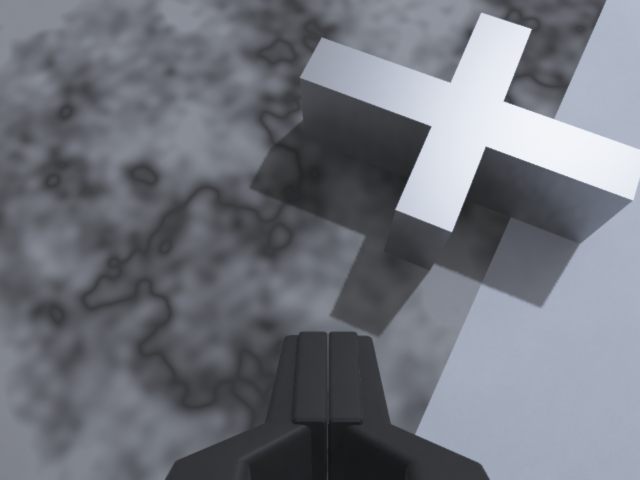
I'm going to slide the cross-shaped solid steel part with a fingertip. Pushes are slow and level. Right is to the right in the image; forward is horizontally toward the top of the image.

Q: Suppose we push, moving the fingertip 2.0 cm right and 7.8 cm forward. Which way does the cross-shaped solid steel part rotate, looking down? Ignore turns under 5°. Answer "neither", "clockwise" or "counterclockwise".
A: clockwise
